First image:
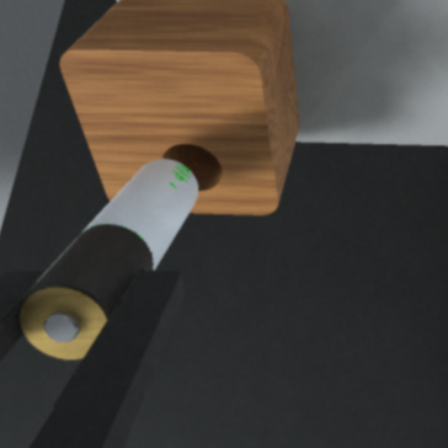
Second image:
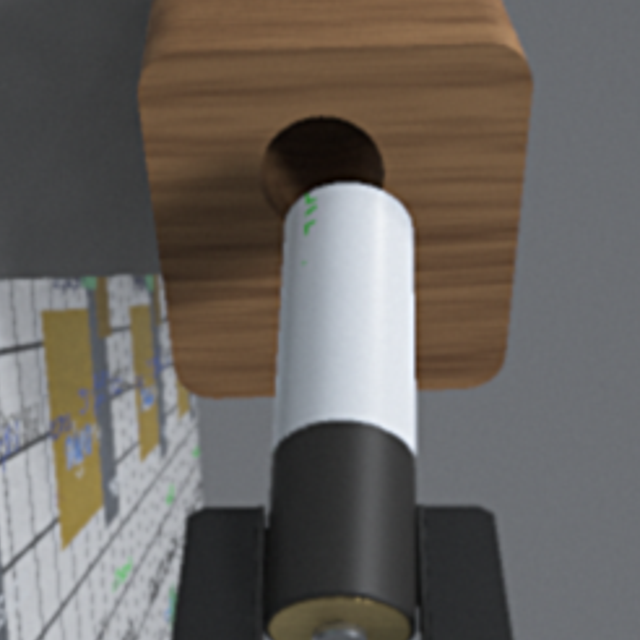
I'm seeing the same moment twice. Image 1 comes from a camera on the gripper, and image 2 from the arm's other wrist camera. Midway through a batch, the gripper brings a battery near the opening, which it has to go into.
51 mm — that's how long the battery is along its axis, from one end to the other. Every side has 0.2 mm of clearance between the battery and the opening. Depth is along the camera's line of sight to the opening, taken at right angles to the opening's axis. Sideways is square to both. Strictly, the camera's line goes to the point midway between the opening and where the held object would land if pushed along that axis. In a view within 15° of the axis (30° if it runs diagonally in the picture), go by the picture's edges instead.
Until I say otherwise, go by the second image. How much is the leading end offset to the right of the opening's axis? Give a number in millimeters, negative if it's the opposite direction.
2
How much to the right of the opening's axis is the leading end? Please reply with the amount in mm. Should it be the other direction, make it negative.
2
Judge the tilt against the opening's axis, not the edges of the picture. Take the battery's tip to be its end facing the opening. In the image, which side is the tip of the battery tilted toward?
Right
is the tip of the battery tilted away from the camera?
no
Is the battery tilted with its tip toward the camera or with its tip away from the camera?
It's tilted 16° with its tip toward the camera.
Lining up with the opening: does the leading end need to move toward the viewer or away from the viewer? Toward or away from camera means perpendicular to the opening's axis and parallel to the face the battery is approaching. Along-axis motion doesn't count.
Toward
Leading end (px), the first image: (167, 187)
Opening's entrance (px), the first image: (192, 168)
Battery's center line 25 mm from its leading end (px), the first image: (126, 241)
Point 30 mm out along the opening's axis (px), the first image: (147, 259)
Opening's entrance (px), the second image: (322, 176)
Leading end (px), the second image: (348, 229)
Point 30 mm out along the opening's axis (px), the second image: (335, 319)
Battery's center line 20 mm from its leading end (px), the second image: (345, 370)
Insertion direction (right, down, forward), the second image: [-0.07, -0.69, 0.72]
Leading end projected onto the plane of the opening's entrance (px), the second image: (343, 189)
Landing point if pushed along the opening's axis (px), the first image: (180, 162)
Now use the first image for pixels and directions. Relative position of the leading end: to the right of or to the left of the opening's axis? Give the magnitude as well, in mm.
3 mm left
